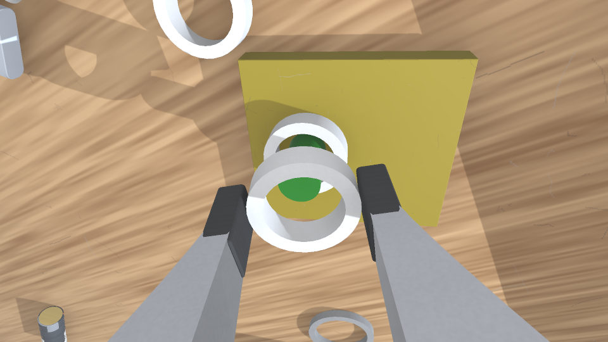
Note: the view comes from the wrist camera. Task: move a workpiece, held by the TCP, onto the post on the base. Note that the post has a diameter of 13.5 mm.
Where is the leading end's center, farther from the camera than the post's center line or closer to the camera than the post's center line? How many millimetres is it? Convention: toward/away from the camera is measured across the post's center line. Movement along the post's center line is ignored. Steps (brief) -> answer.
Leading end at (303, 192), post at (299, 185)
Gap along the axis ≈ 11.2 mm
Pushed straight on, it lands at (308, 169)
Its miss has a component of 17.1 px closer to the camera
Scale that way ≈ 2.63 px/mm
Offset = 17.1 / 2.63 = 6.5 mm
Answer: 6.5 mm closer
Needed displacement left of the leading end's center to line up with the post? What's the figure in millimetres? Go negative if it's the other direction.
1.9
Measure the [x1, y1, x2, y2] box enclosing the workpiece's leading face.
[250, 145, 356, 231]
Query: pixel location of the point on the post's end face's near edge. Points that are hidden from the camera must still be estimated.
(302, 167)
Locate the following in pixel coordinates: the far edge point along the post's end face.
(295, 201)
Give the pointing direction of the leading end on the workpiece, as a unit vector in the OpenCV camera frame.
[0.00, -0.55, 0.84]
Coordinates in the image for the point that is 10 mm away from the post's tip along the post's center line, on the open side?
(294, 205)
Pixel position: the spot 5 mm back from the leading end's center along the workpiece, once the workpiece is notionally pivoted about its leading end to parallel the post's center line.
(301, 204)
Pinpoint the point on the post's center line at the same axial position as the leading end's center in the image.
(293, 208)
